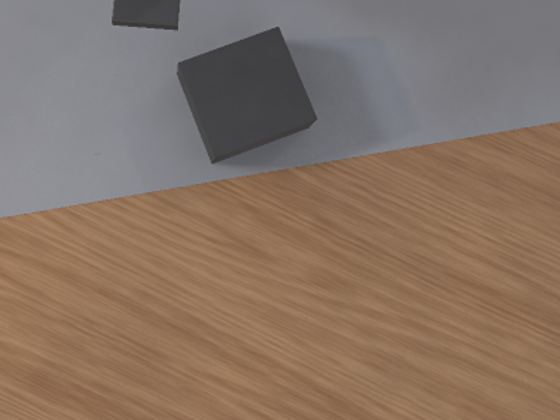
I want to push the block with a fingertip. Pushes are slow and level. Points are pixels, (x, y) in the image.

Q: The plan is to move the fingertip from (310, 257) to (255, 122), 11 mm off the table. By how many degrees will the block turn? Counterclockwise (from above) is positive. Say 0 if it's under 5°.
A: 0
